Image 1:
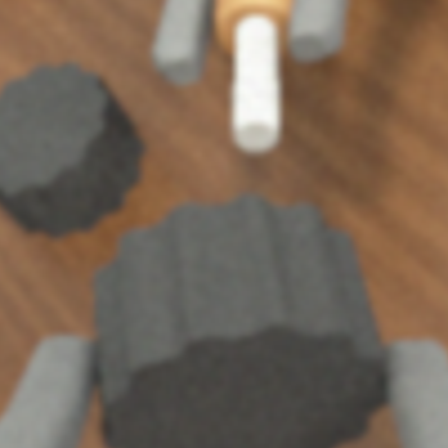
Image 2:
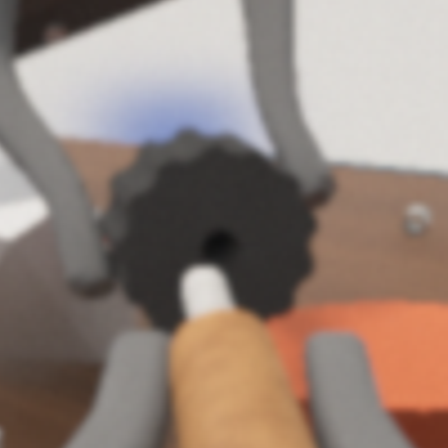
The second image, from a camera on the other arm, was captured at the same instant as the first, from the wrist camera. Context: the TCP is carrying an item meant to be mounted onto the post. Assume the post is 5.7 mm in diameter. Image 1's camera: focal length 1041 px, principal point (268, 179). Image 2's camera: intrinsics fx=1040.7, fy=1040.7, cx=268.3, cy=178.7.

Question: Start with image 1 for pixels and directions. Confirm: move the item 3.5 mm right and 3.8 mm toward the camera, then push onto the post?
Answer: Not yet. Swing the item's rear end 9° left, pivoting on its leading end. Then make that move, and slide it straight on.
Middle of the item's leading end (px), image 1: (227, 285)
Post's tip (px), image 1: (256, 135)
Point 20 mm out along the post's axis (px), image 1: (256, 250)
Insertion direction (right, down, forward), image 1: [-0.01, -0.73, 0.69]
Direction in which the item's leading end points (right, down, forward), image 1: [-0.16, -0.72, 0.67]
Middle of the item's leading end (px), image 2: (220, 248)
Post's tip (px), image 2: (204, 287)
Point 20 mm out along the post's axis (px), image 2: (191, 240)
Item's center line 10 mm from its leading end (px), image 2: (205, 232)
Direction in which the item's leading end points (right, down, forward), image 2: [0.29, 0.20, -0.94]
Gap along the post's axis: 22.4 mm
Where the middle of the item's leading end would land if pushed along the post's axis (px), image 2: (238, 301)
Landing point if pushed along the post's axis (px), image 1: (230, 155)
